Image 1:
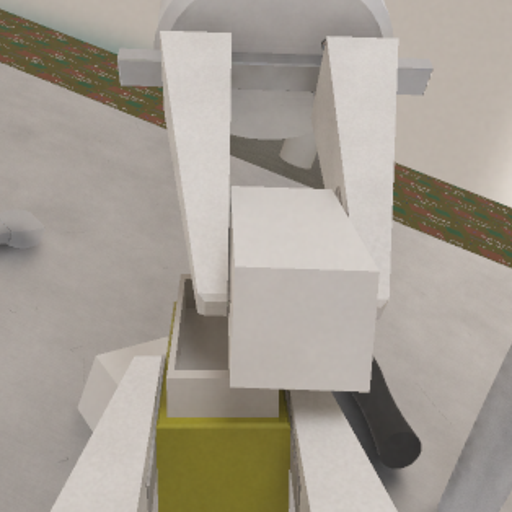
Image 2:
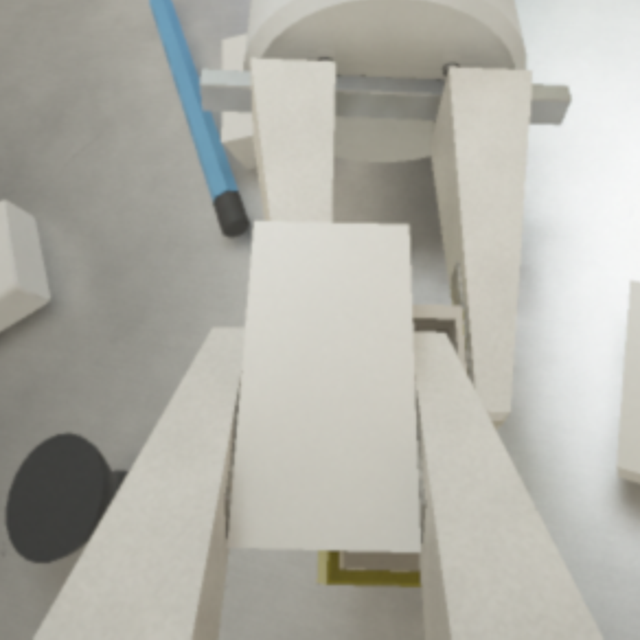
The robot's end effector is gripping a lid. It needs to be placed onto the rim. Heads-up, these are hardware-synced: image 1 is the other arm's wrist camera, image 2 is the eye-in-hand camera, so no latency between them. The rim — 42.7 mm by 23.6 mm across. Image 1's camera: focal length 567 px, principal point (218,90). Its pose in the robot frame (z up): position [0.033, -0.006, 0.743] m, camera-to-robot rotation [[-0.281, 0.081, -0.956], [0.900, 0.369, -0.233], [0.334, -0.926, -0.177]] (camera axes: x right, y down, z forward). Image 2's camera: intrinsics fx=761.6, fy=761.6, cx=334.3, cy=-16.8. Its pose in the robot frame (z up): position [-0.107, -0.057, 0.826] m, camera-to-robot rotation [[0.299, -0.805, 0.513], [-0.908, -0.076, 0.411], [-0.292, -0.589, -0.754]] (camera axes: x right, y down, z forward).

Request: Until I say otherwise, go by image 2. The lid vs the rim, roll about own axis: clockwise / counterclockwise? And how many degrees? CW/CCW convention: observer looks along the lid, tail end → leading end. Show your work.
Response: Across its leading end, its midline runs from (254,391) to (401,394)
Matched to the rim, that would run from (254,391) to (401,394)
So it's rolled about 0°
Answer: 0 degrees
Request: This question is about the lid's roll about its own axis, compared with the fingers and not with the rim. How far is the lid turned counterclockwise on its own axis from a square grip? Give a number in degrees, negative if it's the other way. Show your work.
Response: Across its leading end, its midline runs from (254,391) to (401,394)
Square in the fingers, that would run from (254,391) to (401,394)
So it's rolled about 0°
Answer: 0
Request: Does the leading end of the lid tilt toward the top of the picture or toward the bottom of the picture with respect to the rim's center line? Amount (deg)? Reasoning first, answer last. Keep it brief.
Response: Leading end at (327,393)
20 mm back along its center line: (328,374)
If it were straight, that would be at (333,370)
The difference has a component of 3.8 px toward the bottom of the picture
At about 6.66 px/mm, that's 3.8 / 6.66 = 0.6 mm
Its tail end leans asin(0.6 / 20) = 2° that way, so its leading end points toward the top of the picture
Answer: Up, 2 degrees
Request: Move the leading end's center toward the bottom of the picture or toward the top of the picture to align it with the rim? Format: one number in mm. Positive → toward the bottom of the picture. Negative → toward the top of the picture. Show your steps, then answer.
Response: Leading end at (327,393), rim at (408,424)
Gap along the axis ≈ 1.5 mm
Pushed straight on, it lands at (327,394)
Its miss has a component of 29.4 px toward the top of the picture
Scale that way ≈ 6.08 px/mm
Offset = 29.4 / 6.08 = 4.8 mm
Answer: 4.8
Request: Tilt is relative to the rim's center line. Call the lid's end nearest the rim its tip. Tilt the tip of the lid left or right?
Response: Left
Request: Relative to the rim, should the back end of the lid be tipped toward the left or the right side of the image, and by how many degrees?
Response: Toward the right side, 2 degrees
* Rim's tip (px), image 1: (222,318)
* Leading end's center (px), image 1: (286,323)
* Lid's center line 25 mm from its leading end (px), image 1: (291,223)
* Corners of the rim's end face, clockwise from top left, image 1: (180,274), (264,273), (279,377), (166,378)
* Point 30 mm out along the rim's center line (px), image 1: (221,202)
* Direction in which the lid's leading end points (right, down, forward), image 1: [-0.03, 0.99, 0.16]
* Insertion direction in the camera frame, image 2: [-0.05, 0.61, 0.79]
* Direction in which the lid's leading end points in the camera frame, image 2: [-0.01, 0.59, 0.81]
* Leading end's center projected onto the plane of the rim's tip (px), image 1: (286,329)
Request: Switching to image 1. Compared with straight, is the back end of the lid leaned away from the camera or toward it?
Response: Away from the camera
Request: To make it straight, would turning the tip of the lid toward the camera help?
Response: No
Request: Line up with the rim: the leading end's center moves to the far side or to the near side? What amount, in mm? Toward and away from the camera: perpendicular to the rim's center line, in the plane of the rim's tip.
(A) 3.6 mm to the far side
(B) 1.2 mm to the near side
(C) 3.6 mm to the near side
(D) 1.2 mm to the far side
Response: A
